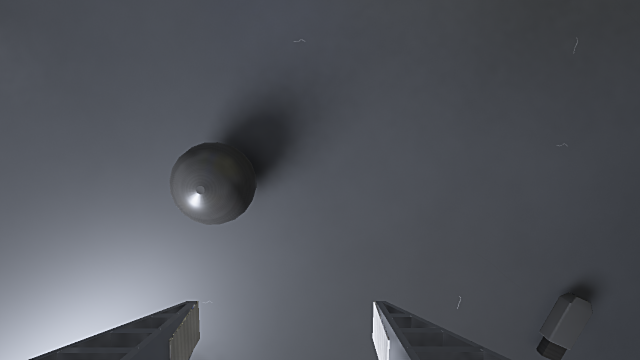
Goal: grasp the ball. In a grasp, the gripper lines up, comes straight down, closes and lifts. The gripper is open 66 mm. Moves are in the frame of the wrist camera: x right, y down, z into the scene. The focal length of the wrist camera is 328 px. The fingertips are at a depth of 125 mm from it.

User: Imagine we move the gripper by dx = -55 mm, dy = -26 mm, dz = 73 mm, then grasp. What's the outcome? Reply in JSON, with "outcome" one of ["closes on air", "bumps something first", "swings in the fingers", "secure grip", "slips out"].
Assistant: {"outcome": "slips out"}
